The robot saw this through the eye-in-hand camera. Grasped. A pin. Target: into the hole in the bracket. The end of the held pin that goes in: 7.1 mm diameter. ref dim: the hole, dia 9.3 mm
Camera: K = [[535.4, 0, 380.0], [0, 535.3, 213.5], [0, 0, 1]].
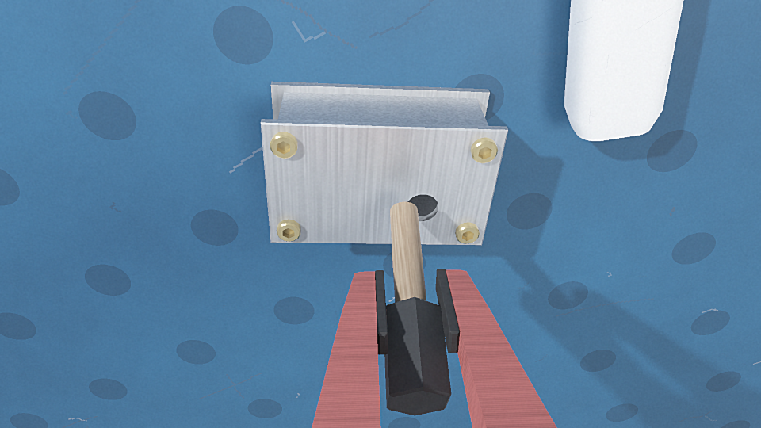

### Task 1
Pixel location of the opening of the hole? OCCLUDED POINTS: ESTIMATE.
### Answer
x=421, y=208
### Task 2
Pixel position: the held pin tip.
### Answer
x=403, y=211
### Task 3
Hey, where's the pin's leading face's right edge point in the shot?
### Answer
x=417, y=209
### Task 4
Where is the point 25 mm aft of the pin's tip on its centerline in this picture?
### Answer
x=410, y=294
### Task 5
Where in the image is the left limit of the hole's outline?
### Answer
x=405, y=210
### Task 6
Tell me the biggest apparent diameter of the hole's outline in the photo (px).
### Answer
34 px
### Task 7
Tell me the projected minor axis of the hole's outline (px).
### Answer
26 px
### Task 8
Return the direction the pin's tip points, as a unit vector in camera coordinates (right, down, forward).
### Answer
[-0.03, -0.76, 0.65]
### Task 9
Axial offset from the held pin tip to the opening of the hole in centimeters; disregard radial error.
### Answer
0.89 cm
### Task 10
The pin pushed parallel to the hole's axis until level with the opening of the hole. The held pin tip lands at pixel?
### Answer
x=401, y=191
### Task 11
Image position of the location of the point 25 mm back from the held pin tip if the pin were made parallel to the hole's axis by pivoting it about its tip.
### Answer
x=413, y=279
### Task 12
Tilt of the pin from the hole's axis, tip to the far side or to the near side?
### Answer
near side
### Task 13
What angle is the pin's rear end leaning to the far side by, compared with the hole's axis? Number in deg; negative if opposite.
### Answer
11
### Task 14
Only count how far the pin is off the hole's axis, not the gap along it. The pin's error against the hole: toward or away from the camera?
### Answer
Toward
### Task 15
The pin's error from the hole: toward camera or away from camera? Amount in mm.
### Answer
Toward camera, 6.8 mm.
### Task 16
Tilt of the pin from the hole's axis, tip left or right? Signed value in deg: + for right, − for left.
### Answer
3
